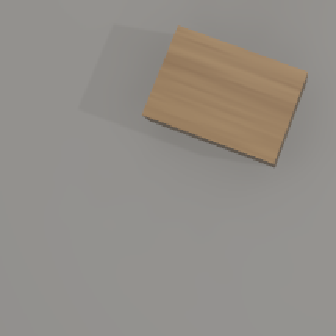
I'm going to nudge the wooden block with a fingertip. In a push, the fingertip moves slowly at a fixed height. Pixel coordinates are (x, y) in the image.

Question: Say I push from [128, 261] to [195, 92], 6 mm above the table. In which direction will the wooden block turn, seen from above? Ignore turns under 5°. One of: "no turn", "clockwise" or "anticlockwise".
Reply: clockwise

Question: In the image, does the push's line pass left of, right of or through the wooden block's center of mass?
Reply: Left of it
